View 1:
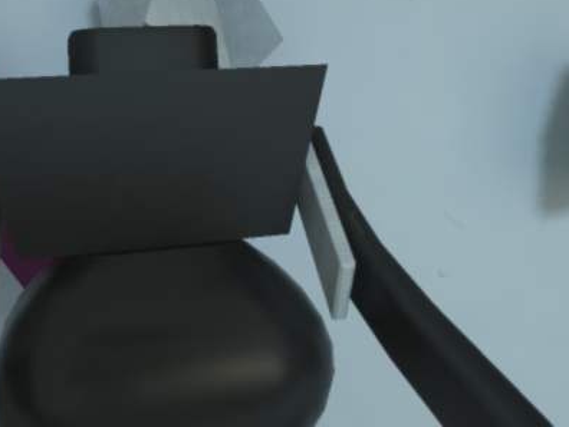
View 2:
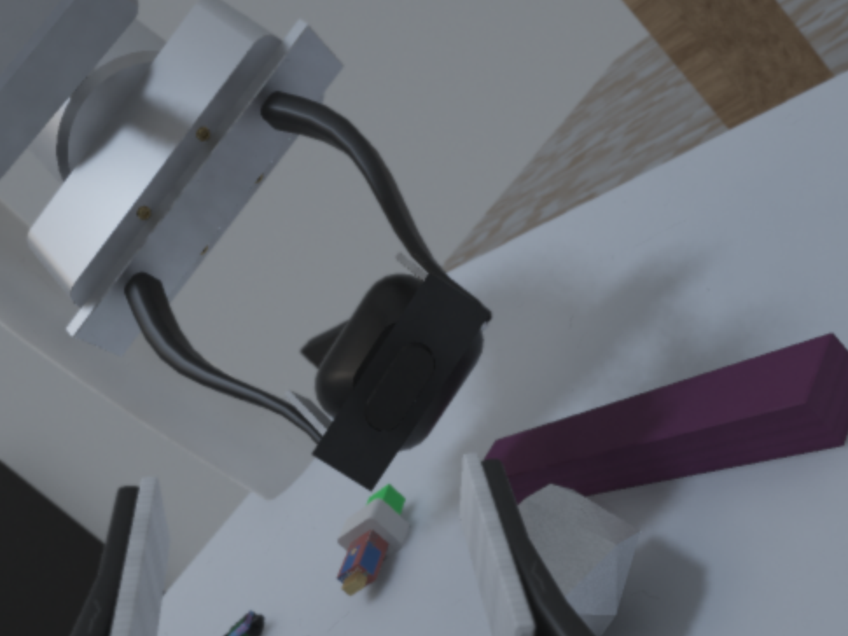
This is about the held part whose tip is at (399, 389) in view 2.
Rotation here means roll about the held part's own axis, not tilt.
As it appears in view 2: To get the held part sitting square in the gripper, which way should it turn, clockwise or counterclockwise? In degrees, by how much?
Clockwise, 6°
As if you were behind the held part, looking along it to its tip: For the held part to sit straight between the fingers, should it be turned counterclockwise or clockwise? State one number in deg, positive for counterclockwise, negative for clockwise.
6
